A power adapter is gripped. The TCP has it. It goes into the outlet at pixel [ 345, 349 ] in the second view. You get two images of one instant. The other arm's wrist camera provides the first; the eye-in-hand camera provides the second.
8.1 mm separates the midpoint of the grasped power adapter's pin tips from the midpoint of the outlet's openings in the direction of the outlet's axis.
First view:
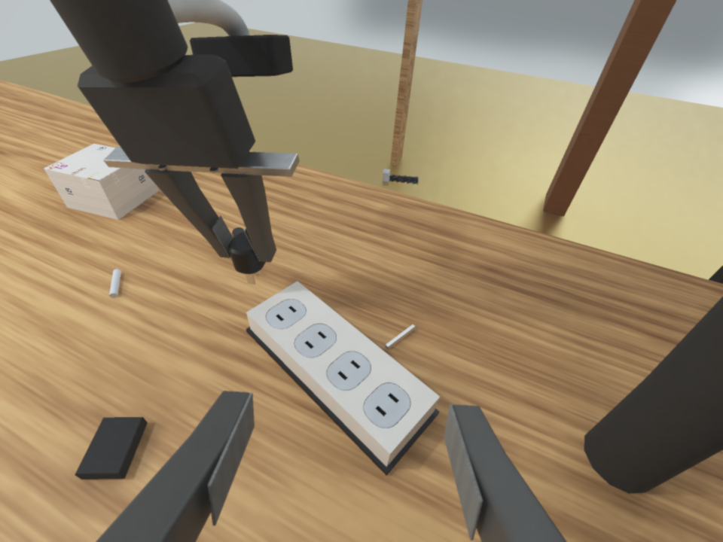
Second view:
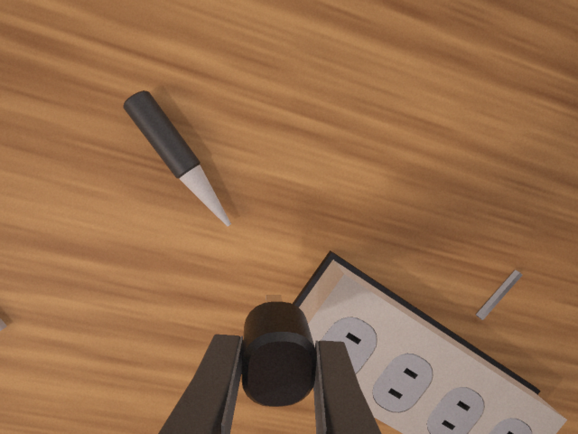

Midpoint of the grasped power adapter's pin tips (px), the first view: (254, 278)
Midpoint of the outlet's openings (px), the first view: (286, 313)
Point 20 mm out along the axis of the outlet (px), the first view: (283, 296)
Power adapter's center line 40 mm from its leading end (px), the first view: (245, 242)
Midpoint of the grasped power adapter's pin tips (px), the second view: (272, 309)
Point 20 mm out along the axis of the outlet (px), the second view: (358, 375)
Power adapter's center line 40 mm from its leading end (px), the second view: (279, 371)
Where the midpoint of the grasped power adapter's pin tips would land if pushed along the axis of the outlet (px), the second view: (271, 302)
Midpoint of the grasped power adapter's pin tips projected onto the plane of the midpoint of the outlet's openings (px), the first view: (256, 285)
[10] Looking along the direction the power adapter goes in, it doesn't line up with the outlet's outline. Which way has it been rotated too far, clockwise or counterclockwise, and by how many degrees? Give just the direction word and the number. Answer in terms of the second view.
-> counterclockwise 32
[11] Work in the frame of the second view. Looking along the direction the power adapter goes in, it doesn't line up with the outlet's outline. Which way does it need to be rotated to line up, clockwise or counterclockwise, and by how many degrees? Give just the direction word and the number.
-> clockwise 32
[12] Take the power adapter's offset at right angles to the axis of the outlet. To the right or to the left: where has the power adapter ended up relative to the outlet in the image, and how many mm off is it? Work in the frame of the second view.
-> To the left, 25.2 mm
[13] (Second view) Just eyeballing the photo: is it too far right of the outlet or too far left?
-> It's too far left.
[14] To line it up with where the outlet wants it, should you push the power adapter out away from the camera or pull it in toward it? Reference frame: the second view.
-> Push out
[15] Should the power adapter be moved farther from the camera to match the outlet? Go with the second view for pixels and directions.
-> Yes
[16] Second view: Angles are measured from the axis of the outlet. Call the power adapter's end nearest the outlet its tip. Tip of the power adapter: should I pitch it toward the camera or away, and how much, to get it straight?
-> Away, 2°
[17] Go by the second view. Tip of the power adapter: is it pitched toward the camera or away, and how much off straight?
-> Toward, 2°
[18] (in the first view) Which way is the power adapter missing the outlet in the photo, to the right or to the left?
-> It's missing it to the left.
